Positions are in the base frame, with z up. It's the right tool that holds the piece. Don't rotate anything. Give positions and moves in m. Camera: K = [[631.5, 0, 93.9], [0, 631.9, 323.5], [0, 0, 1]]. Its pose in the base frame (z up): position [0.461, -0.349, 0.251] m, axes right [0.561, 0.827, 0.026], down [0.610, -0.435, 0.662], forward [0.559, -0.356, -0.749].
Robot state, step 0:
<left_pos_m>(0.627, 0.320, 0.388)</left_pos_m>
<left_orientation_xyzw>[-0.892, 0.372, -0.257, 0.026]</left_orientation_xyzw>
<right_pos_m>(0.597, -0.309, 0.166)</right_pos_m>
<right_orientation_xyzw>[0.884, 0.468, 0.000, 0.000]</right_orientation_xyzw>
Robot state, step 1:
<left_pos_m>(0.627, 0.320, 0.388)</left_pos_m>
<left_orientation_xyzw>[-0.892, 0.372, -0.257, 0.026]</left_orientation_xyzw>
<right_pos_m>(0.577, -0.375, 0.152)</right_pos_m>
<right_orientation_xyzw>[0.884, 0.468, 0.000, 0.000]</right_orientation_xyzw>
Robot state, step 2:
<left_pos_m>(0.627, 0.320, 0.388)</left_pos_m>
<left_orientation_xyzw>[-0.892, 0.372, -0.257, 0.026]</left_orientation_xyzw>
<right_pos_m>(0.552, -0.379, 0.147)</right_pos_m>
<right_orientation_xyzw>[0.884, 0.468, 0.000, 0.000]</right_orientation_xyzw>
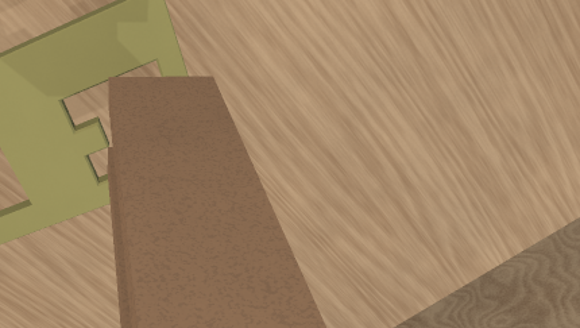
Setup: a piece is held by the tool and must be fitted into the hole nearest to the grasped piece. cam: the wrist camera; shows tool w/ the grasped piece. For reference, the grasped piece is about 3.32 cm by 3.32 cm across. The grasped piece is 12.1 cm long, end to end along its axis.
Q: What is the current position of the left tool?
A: (0.627, 0.320, 0.388)

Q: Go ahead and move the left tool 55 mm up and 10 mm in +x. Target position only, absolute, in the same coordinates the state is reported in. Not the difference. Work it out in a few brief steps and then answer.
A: Now at (0.627, 0.320, 0.388)
Move by (0.010, 0.000, 0.055)
x: 0.627 + 0.010 = 0.637
y: 0.320 + 0.000 = 0.320
z: 0.388 + 0.055 = 0.443
So: (0.637, 0.320, 0.443)
